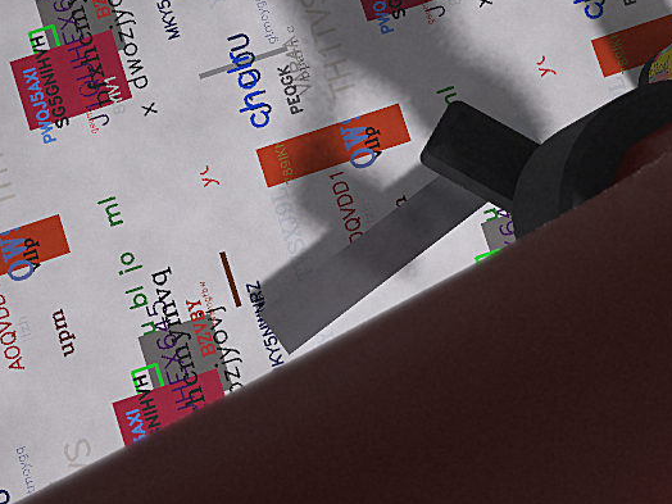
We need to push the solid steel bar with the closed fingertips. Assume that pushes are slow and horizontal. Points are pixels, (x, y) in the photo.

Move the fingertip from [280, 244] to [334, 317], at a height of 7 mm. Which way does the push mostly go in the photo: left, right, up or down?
down

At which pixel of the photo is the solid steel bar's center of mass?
[404, 233]

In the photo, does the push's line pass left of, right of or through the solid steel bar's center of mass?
Left of it

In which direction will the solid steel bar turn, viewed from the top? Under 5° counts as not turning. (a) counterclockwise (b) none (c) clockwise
a
